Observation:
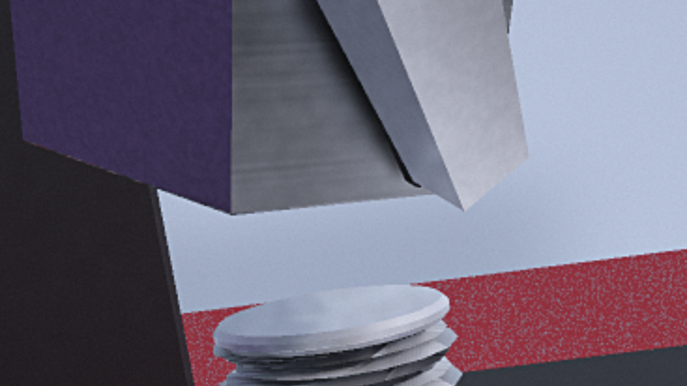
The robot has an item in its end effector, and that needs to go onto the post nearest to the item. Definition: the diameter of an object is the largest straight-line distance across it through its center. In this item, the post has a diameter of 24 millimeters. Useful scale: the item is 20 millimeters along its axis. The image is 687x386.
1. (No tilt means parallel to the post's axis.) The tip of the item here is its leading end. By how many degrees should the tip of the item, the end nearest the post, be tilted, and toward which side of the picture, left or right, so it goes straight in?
11° to the right
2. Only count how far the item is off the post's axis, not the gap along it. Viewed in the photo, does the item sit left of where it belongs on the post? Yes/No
Yes
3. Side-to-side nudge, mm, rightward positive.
2.5 mm
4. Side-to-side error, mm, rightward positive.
-2.5 mm
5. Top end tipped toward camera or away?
toward
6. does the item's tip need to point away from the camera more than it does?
no
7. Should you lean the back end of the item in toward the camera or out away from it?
away
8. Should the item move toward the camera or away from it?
away
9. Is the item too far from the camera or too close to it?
Too close to the camera, by 2.7 mm.
